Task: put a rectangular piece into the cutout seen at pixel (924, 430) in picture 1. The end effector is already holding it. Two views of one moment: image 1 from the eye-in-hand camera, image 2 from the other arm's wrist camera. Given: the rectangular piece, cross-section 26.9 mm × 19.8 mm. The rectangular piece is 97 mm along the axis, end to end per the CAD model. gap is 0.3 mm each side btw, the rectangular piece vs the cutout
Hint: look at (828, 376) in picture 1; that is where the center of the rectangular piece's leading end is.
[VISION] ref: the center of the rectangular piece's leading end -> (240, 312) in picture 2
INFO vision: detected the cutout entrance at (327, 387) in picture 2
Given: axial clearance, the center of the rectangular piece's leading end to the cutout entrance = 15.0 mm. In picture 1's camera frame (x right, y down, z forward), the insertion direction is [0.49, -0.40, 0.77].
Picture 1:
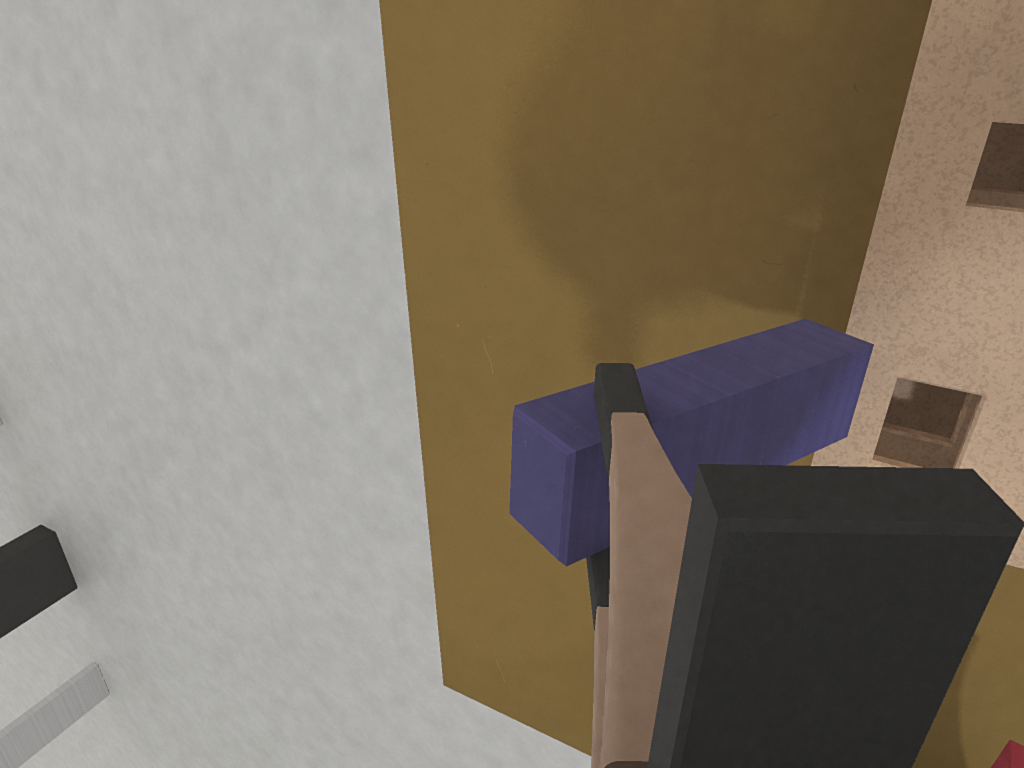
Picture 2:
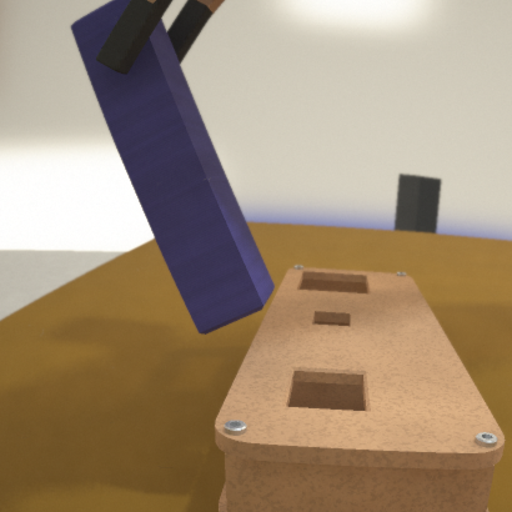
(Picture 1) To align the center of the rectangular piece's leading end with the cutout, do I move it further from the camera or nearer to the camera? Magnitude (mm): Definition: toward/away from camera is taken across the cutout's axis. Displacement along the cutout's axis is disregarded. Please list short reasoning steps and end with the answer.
Picture 1: leading end at (828, 376), cutout at (924, 430)
Picture 2: leading end at (240, 312), cutout at (327, 387)
Let g be the gap along the axis, d the offset away from picture 1's camera, and s the offset to the right in picture 1
s ≈ -25.3 mm
In picture 1 it looks -12.4 mm out along the axis: 0.46 g + 0.88 d + 0.11 s = -12.4
In picture 2 it looks 20.2 mm out along the axis: 0.93 g - 0.37 d + 0.03 s = 20.2
Solving: g = 15.1 mm, d = -18.8 mm
So: 18.8 mm further
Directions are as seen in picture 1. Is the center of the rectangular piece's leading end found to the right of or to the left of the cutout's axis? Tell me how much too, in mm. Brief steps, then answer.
Leading end at (828, 376), cutout at (924, 430)
Gap along the axis ≈ 15.0 mm
Pushed straight in, it lands at (836, 355)
Its miss has a component of 101.0 px to the left
Scale that way ≈ 3.99 px/mm
Offset = 101.0 / 3.99 = 25.3 mm
So: 25.3 mm left
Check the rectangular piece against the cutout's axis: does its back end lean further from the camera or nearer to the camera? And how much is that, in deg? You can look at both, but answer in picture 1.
4° nearer
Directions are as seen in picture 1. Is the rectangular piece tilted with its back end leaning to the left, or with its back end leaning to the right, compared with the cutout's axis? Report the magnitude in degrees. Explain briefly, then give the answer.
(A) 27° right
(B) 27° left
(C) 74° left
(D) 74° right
Leading end at (828, 376)
50 mm back along its center line: (699, 425)
If it were straight, that would be at (796, 469)
The difference has a component of 105.3 px to the left
At about 4.7 px/mm, that's 105.3 / 4.7 = 22.4 mm
Its back end leans asin(22.4 / 50) = 27° that way, so its leading end points to the right
So: B
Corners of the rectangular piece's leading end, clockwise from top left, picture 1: (810, 323), (871, 346), (846, 429), (791, 403)
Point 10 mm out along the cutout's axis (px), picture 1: (922, 447)
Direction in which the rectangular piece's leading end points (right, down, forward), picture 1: [0.83, -0.23, 0.51]
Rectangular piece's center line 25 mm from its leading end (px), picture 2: (205, 233)
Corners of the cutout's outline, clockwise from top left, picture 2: (294, 367), (363, 371), (367, 409), (285, 405)
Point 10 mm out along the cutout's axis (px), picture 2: (329, 352)
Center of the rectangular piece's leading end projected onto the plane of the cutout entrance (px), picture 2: (240, 360)
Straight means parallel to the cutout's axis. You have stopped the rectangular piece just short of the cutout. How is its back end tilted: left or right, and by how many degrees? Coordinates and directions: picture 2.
Left, 27°
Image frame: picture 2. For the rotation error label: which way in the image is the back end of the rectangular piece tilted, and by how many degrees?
Left, 27°
